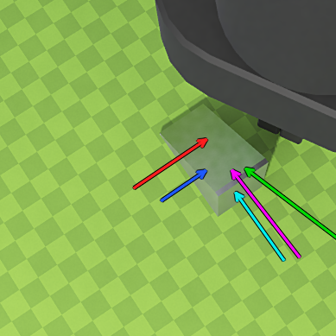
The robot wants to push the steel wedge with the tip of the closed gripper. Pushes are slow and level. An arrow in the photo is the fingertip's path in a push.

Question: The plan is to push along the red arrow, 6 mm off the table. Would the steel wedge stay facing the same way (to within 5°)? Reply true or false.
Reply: false
